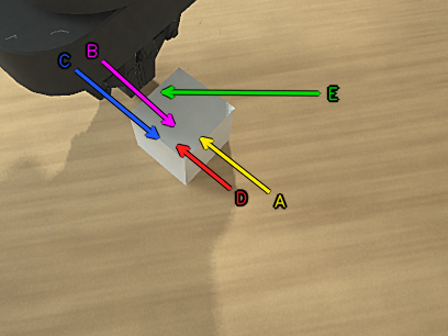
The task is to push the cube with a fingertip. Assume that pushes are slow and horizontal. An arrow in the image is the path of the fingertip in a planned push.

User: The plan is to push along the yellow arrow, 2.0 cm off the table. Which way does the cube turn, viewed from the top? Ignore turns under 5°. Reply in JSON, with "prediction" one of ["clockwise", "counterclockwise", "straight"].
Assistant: {"prediction": "straight"}
